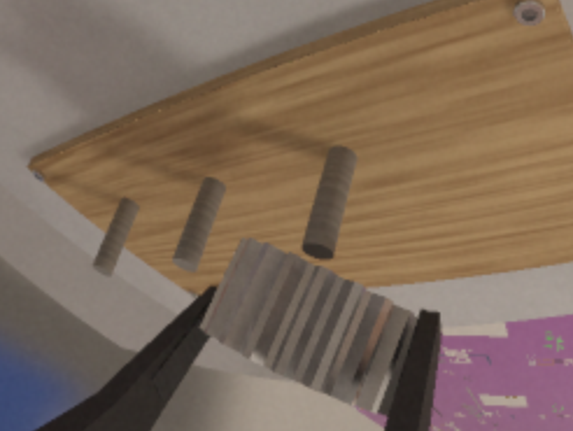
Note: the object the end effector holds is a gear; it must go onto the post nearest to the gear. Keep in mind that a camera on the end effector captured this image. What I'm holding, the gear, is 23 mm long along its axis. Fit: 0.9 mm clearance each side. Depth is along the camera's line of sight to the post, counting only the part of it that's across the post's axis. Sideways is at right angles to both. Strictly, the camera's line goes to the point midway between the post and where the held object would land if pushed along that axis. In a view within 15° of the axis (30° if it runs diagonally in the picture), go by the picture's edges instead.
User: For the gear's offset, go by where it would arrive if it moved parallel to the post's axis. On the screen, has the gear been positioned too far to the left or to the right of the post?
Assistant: It has been positioned too far to the right.
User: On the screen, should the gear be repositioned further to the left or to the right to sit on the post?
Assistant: It should be repositioned further to the left.
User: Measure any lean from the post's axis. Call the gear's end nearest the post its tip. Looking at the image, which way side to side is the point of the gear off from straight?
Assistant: Right
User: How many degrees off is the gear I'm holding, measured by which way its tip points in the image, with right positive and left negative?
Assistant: 11°
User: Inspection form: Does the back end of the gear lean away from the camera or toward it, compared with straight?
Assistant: The back end leans 16° away from the camera.
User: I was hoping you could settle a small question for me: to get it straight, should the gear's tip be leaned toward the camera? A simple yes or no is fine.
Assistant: No
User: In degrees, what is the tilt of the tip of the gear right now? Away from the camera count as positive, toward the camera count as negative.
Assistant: -16°
